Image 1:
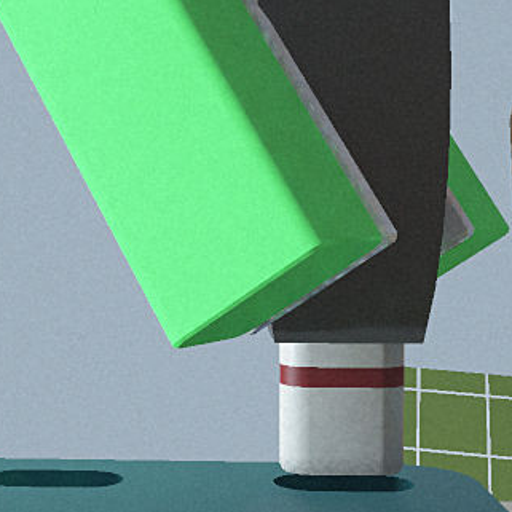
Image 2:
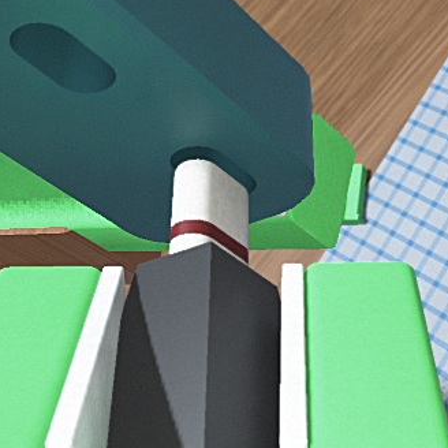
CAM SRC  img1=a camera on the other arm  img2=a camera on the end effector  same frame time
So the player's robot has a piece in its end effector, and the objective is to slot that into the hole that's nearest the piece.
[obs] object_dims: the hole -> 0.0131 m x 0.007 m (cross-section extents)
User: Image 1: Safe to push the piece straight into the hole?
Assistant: Yes. It's lined up and straight, so push it straight in.
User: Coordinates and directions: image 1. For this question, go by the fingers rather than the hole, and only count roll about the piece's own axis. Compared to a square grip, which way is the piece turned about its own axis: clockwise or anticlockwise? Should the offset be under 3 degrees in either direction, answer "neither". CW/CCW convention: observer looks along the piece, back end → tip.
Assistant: Anticlockwise
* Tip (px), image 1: (341, 469)
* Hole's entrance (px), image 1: (343, 482)
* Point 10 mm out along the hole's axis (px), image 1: (344, 376)
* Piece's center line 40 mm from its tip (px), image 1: (344, 40)
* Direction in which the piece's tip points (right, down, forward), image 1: [0.00, 1.00, 0.03]
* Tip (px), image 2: (212, 181)
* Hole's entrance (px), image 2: (213, 173)
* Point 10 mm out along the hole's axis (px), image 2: (211, 247)
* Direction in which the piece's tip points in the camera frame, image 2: [0.01, -0.78, 0.63]
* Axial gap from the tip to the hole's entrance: 1.3 mm
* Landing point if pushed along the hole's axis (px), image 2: (212, 172)
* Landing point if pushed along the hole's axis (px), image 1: (341, 482)
